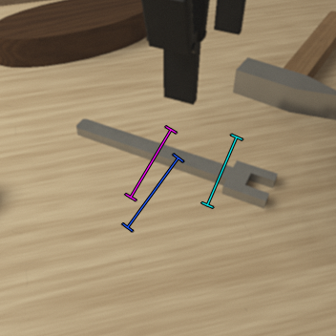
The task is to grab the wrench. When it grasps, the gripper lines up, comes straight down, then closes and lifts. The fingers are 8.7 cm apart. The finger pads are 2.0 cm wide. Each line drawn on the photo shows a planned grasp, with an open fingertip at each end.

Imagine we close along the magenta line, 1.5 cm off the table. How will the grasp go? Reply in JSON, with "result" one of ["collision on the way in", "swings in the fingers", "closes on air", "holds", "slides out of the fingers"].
{"result": "closes on air"}
